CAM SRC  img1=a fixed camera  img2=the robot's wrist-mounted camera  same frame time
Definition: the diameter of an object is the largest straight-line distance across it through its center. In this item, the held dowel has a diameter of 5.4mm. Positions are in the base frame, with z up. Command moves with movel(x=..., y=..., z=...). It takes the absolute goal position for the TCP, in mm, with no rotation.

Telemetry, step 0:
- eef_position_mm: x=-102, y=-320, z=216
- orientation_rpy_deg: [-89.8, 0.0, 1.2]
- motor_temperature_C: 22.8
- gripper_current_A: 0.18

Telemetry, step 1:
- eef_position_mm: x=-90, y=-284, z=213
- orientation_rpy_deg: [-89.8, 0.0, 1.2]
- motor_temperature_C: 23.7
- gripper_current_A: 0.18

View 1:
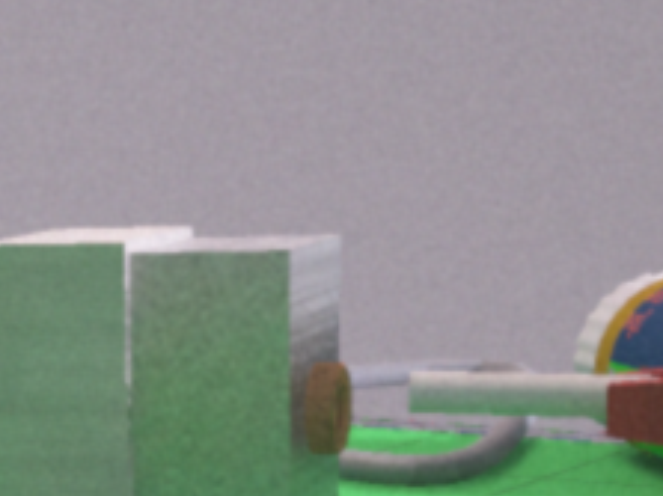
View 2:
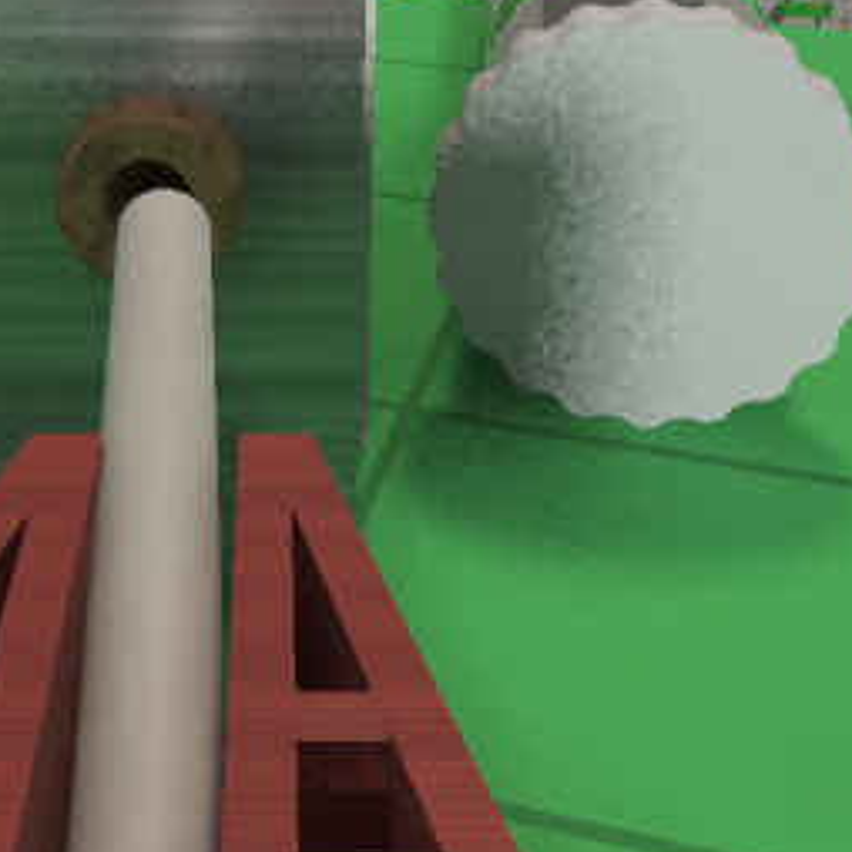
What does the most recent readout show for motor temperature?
23.7 C
